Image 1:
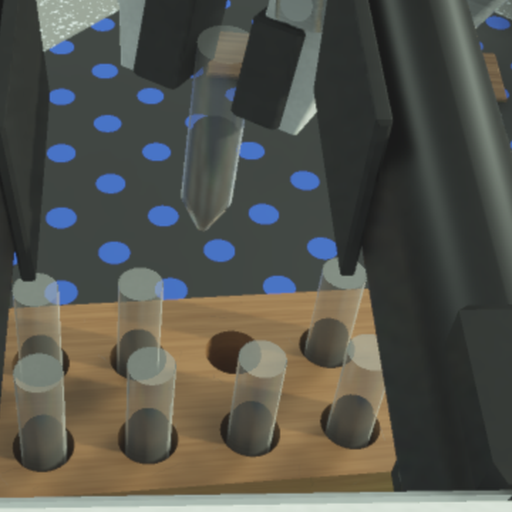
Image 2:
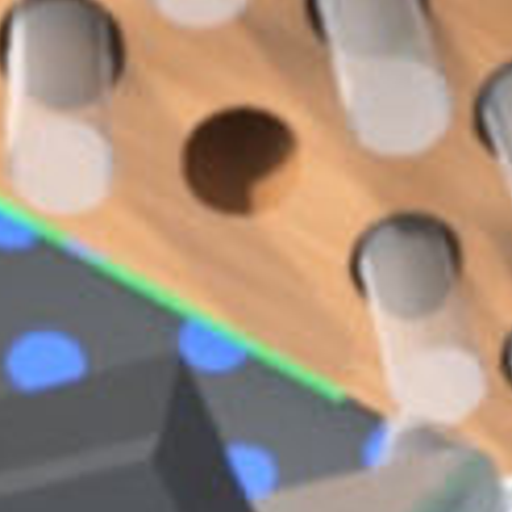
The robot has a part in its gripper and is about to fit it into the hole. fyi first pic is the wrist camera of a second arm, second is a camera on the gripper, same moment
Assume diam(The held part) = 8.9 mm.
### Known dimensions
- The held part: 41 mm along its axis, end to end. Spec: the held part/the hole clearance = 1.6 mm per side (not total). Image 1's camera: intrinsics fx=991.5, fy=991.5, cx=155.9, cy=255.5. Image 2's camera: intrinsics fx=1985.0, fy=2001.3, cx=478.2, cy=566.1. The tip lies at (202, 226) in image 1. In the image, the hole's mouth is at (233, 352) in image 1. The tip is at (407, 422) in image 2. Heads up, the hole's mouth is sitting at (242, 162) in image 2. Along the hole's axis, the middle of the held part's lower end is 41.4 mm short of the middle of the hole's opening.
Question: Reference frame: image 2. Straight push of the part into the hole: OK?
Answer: No. Tilt the part's rear end 4° left and 4° to the far side, pivoting on its tip. Move the part 10.1 mm left and 4.4 mm to the near side. Then guide it straight in.
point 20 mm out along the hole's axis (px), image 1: (242, 287)
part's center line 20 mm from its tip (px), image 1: (213, 146)
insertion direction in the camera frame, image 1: [-0.04, 0.71, 0.70]
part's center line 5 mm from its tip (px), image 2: (418, 453)
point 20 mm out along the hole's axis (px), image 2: (258, 268)
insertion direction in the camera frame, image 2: [-0.16, -0.63, 0.76]
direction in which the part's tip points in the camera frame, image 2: [-0.22, -0.55, 0.80]
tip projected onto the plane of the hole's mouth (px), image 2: (350, 182)
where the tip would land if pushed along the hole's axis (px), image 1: (188, 370)
